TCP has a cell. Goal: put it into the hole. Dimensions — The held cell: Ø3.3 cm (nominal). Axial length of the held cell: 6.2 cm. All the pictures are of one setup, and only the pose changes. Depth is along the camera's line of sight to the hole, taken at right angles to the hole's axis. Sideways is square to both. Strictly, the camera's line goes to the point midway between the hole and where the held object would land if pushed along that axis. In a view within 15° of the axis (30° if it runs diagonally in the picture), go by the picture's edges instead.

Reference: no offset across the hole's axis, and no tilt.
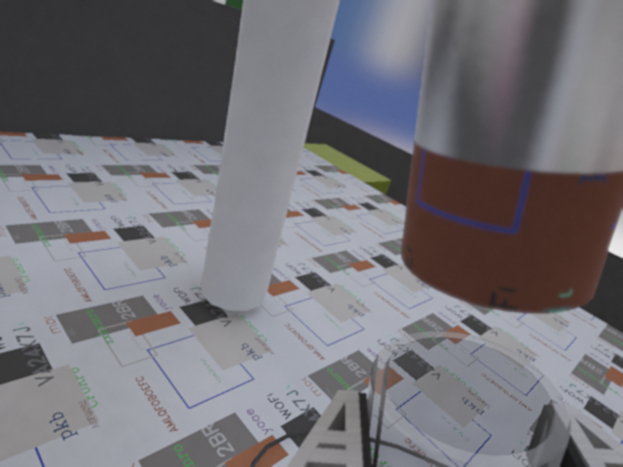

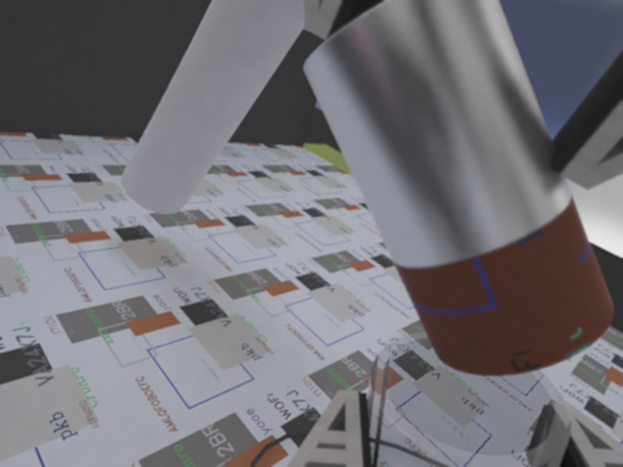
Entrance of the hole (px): [465, 386]

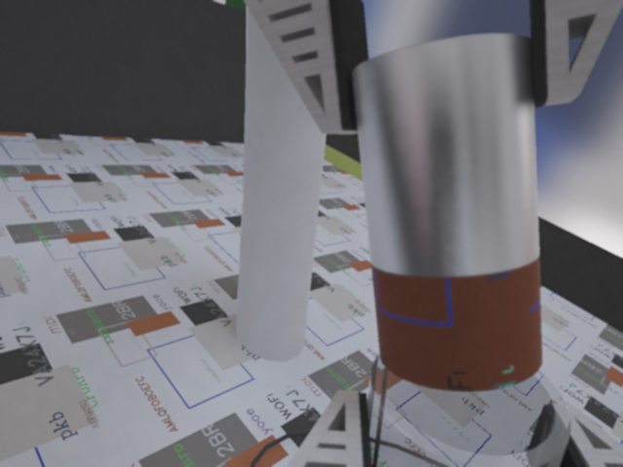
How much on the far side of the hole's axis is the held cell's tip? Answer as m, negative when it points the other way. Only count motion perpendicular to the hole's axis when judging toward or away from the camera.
0.004
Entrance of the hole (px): [465, 386]

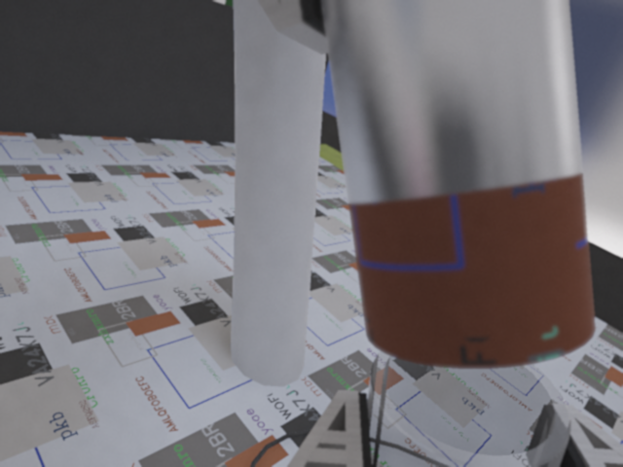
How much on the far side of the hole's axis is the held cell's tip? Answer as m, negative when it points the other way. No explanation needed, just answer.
-0.016
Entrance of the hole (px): [465, 386]

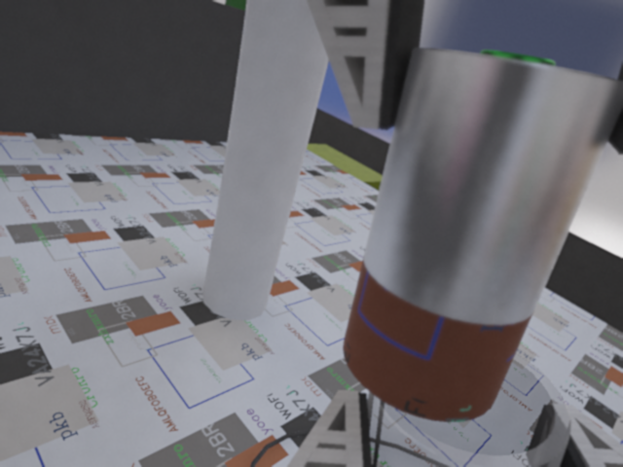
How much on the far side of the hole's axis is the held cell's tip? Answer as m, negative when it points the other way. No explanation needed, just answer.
0.000
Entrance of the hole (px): [465, 386]

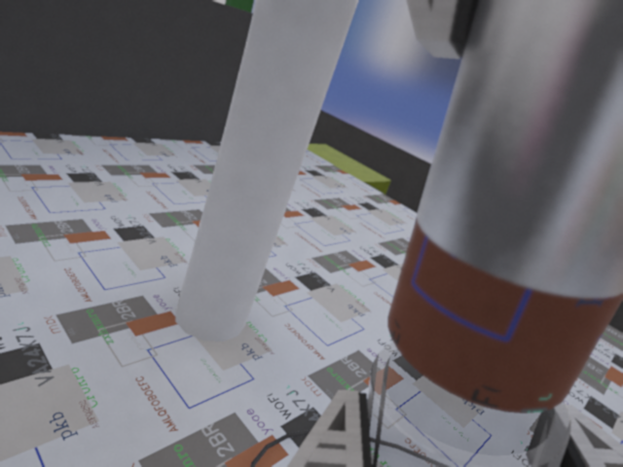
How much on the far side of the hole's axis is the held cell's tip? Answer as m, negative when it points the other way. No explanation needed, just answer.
-0.005
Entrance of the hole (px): [465, 386]

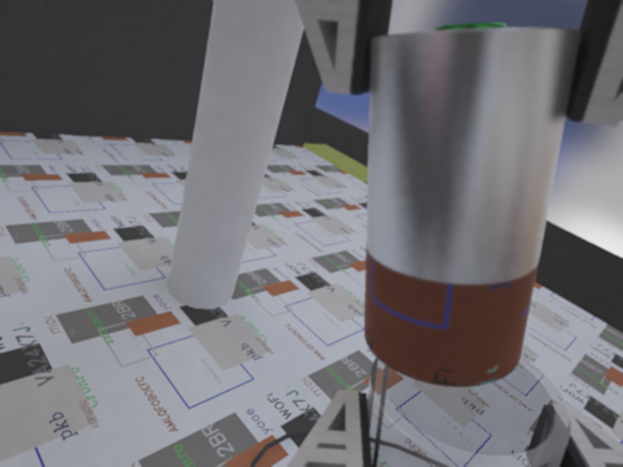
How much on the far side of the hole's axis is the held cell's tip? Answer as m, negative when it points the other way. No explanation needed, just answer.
0.006
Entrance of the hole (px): [465, 386]

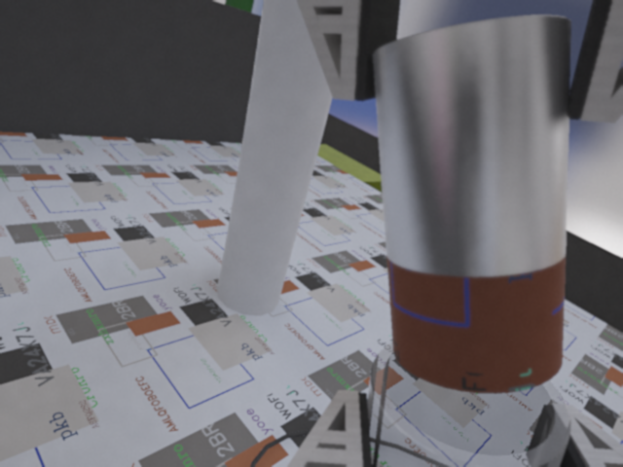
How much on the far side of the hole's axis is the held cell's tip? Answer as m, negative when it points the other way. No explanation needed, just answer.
0.004
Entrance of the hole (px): [465, 386]
